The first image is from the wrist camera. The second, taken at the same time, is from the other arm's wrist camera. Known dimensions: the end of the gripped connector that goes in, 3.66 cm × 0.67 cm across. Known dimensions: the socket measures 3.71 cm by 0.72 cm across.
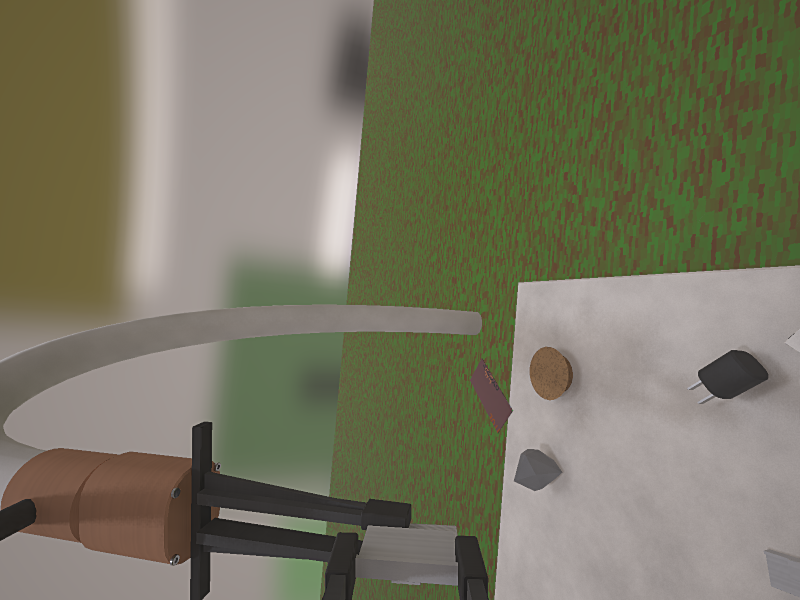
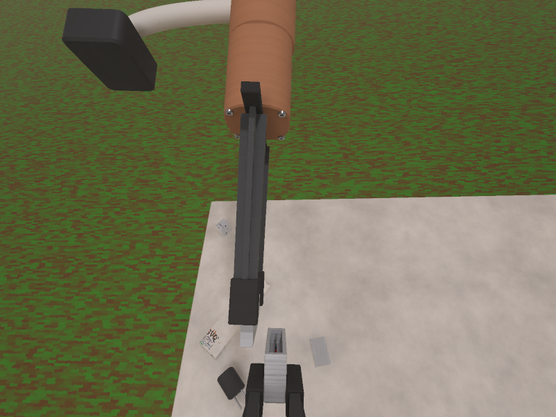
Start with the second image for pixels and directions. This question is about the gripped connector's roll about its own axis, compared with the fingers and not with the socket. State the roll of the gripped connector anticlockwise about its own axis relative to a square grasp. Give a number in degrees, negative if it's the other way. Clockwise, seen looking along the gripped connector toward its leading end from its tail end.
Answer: 0.0
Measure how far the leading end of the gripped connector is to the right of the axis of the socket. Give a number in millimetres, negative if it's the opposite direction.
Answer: -16
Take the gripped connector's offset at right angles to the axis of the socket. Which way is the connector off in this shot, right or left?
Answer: It's off to the left.
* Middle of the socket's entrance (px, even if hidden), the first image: x=412, y=567
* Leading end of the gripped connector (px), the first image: x=410, y=535
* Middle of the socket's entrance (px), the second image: x=276, y=339
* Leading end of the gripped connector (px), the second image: x=250, y=334
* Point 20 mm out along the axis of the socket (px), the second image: x=277, y=304
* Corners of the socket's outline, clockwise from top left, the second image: x=271, y=328, x=281, y=329, x=282, y=352, x=268, y=352
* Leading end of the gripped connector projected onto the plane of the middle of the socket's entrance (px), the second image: x=249, y=339
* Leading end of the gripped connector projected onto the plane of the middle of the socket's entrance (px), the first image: x=410, y=531
